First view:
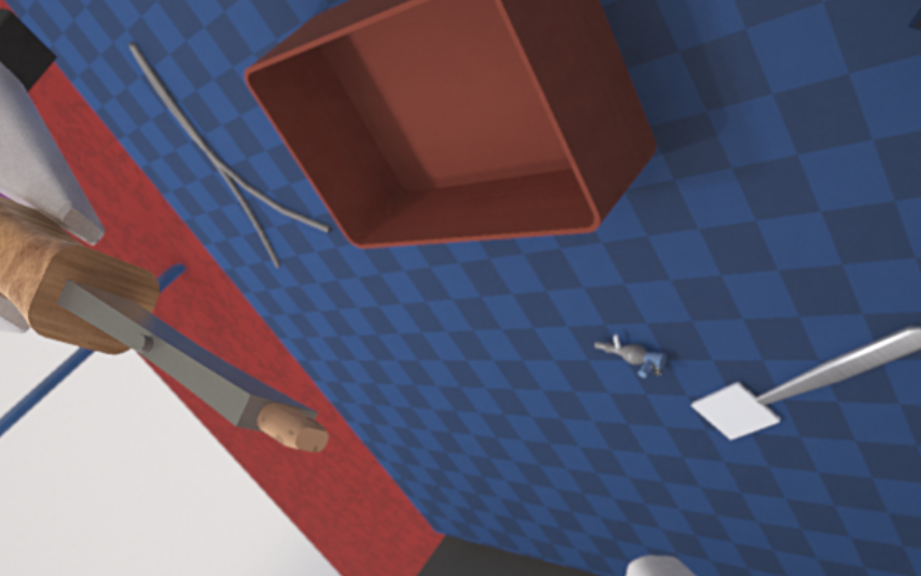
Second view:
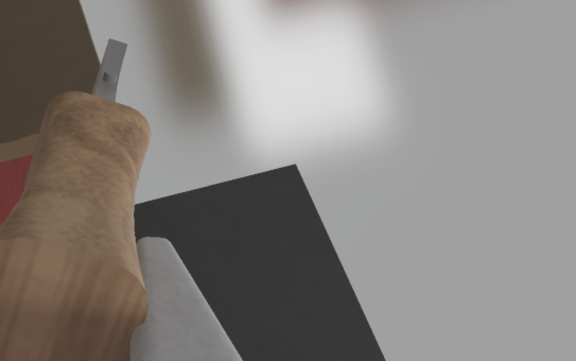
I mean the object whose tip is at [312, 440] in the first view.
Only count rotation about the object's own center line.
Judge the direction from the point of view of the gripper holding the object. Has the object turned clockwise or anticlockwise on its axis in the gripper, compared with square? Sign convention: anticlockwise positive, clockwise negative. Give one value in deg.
-15

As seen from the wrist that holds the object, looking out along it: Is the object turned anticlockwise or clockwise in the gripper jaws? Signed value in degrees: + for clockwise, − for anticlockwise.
+15

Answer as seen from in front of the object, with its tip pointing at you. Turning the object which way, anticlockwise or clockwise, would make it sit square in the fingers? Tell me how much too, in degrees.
clockwise, 15°

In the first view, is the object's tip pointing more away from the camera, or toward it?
toward

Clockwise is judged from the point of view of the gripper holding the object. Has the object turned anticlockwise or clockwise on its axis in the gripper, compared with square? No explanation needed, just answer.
clockwise
